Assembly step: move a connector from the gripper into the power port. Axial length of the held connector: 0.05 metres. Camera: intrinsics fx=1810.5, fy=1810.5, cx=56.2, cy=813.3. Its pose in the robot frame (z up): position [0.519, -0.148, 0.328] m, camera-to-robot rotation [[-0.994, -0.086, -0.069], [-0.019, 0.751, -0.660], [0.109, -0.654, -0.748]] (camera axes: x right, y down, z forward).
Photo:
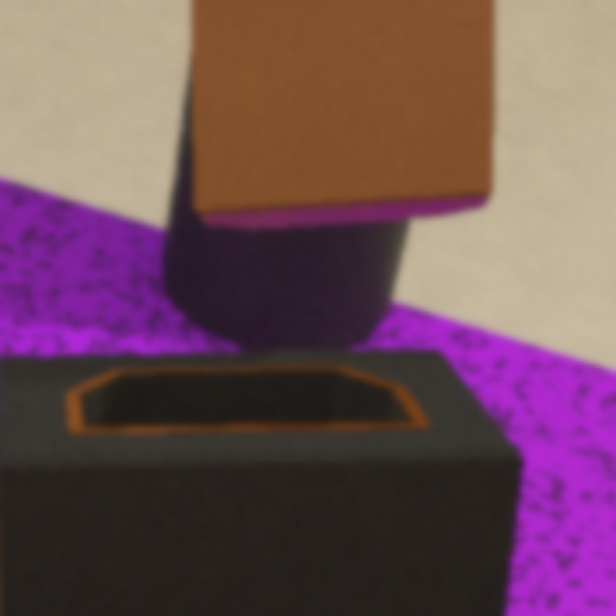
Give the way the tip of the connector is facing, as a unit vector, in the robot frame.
[-0.14, 0.60, -0.79]
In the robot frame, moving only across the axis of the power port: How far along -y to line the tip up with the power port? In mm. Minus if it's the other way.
-12
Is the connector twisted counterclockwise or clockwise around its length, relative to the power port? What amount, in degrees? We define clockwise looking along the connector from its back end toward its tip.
clockwise, 11 deg
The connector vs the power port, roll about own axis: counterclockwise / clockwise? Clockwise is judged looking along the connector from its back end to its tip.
clockwise
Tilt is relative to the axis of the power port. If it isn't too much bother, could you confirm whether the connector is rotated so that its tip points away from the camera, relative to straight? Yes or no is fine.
No
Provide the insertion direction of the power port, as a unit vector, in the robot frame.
[-0.12, 0.33, -0.94]
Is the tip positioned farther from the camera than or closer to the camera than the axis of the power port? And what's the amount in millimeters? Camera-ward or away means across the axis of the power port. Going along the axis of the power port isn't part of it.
farther, 13 mm
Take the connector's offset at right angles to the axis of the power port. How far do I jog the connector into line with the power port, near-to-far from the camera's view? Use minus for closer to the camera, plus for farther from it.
-13 mm
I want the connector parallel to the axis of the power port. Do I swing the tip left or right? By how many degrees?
left, 4 deg
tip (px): (344, 214)
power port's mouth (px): (238, 397)
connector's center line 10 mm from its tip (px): (343, 31)
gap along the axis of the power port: 7 mm
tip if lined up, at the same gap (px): (243, 263)
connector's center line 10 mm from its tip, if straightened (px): (356, 28)
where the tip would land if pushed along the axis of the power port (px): (336, 337)
